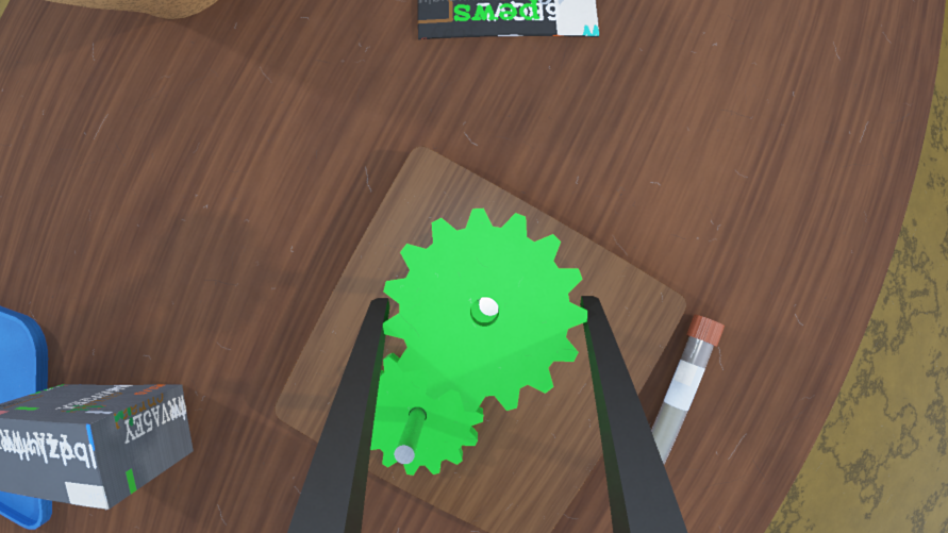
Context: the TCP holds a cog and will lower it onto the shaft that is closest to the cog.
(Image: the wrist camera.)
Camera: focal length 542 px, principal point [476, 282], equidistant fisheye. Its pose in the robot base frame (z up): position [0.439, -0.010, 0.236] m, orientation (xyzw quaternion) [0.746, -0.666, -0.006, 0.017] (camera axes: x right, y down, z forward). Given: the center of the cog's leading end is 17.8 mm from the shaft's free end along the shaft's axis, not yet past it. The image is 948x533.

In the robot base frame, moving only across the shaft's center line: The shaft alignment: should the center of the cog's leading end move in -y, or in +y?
-y
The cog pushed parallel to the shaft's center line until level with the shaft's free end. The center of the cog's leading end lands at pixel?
[483, 304]
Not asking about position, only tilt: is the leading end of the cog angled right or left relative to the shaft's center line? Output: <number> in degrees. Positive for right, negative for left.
2
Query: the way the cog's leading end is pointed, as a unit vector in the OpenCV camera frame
[0.02, -0.02, 1.00]
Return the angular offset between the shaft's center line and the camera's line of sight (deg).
5
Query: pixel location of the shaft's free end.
[490, 304]
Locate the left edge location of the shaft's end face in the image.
[479, 304]
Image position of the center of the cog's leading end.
[484, 309]
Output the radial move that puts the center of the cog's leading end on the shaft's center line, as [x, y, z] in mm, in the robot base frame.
[0.2, -2.2, 0.0]
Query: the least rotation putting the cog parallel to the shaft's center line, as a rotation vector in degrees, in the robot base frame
[2, 0, 0]
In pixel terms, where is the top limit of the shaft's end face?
[490, 294]
